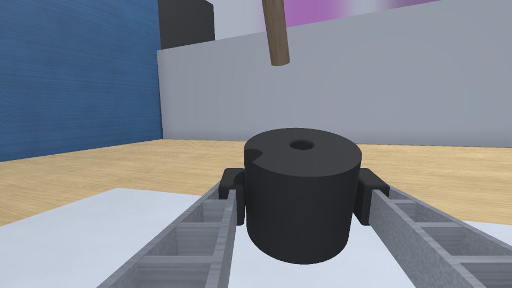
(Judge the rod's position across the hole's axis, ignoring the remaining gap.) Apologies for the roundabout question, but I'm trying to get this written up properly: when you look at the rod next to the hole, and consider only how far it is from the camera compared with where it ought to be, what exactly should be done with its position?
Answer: Move it closer to the camera
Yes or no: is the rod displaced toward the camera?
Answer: No
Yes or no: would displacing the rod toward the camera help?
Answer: Yes
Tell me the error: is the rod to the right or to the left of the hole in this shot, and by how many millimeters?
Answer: To the left, 8 millimeters
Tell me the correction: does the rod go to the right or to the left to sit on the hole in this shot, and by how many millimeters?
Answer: To the right, 8 millimeters
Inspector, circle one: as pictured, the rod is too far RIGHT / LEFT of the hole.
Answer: Left
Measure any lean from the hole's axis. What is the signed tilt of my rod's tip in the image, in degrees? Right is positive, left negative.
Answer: 8.2°
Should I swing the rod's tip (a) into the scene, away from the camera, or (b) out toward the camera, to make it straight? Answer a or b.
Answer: b
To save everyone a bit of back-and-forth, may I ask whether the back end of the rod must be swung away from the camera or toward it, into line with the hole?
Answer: Away
